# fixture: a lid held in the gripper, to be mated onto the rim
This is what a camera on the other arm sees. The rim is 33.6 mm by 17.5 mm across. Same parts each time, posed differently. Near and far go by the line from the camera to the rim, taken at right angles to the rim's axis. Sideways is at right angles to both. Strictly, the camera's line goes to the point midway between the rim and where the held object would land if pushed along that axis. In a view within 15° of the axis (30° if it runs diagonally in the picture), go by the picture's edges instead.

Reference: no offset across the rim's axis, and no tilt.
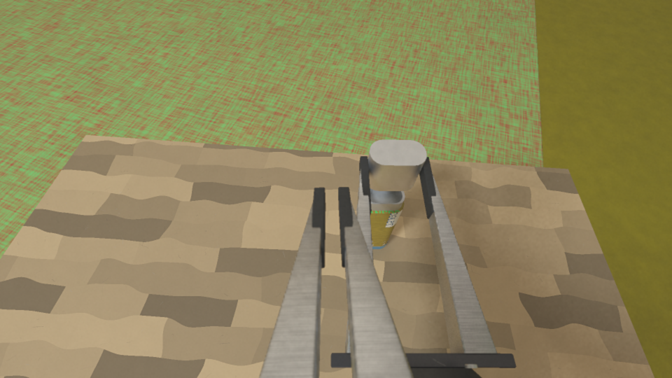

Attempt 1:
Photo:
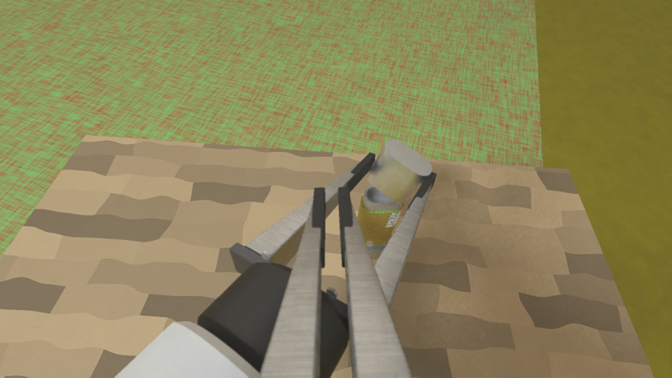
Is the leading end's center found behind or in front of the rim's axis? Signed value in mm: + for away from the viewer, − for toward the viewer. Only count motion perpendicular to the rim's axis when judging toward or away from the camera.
-0.1
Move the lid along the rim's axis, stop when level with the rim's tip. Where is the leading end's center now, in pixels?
(384, 195)

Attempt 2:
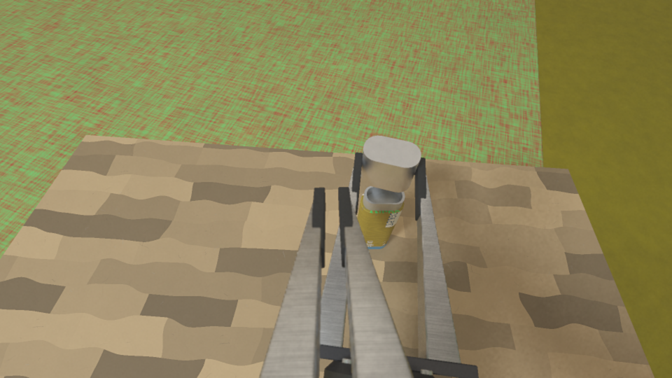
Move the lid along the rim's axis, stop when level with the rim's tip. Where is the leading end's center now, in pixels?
(380, 194)

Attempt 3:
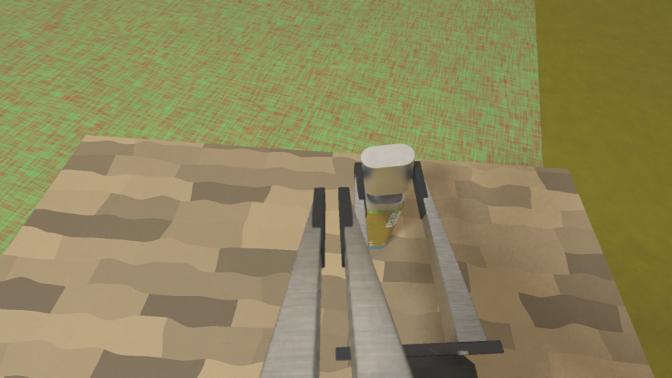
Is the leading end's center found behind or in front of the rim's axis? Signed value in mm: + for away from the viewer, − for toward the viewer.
2.3
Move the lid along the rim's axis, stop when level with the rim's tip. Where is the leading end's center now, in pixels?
(384, 192)

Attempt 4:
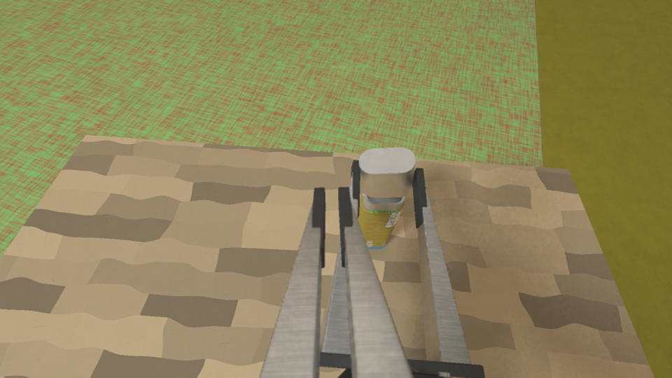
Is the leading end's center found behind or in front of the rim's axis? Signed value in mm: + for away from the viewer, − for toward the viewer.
-2.6
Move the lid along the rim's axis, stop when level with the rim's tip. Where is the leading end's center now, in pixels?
(383, 197)

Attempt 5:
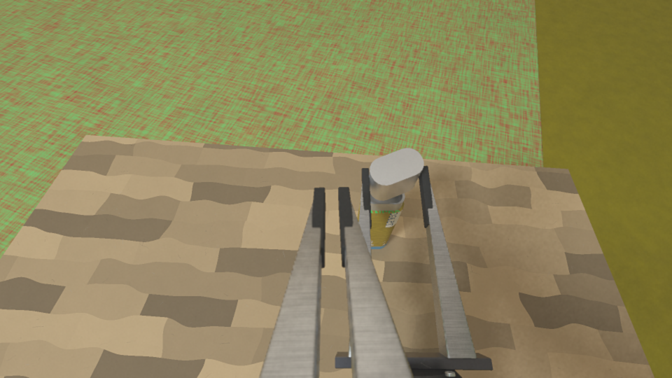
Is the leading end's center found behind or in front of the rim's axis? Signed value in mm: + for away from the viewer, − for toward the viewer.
2.8
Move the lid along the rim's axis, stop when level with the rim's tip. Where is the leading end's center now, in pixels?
(388, 193)

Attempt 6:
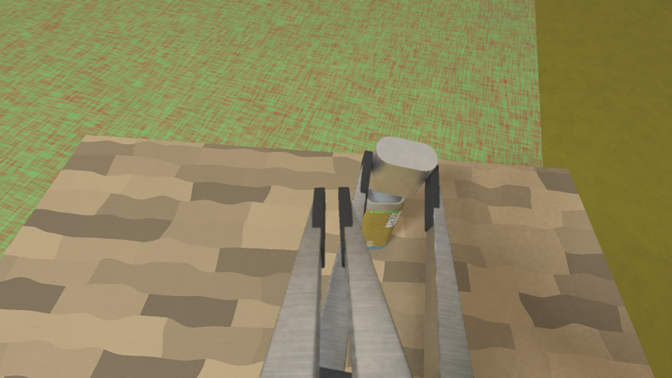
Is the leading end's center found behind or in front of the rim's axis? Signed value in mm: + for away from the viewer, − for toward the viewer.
-11.7
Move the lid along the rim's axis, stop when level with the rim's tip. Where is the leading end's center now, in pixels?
(383, 207)

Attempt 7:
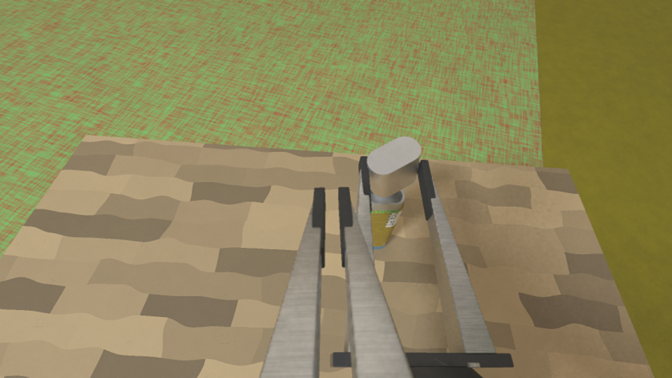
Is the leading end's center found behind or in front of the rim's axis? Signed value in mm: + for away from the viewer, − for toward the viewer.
1.7
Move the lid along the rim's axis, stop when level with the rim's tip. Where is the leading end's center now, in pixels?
(388, 194)
